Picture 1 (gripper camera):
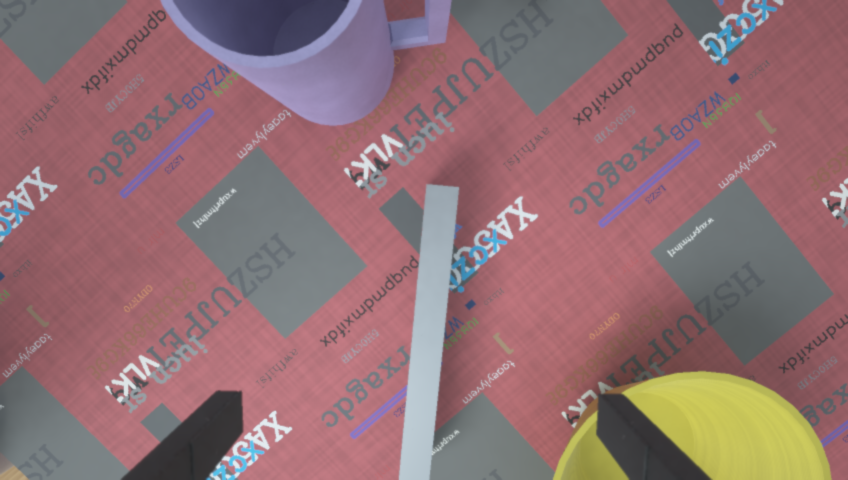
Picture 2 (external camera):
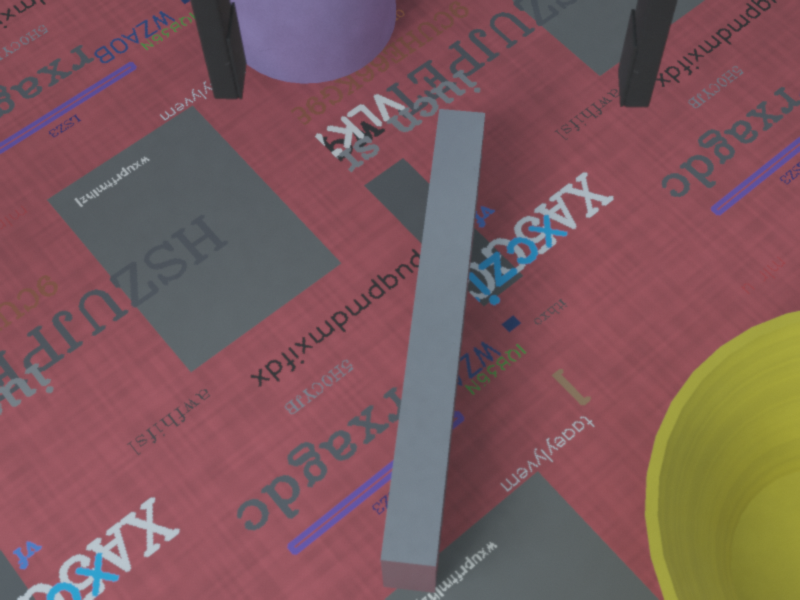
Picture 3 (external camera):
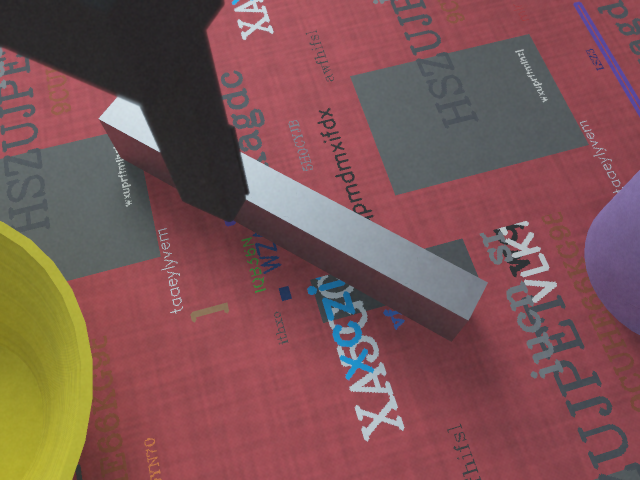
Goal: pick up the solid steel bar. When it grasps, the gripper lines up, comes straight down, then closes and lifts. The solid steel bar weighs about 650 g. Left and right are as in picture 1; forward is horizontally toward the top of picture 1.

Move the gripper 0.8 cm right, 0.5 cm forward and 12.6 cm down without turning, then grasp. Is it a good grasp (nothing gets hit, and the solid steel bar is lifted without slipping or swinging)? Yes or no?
Yes

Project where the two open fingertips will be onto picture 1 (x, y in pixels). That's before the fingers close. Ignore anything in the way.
[351, 291] and [518, 292]

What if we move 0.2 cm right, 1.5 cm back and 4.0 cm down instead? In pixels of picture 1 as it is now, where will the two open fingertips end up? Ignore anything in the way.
[298, 394] and [556, 396]

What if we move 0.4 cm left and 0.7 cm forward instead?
[228, 385] and [584, 388]
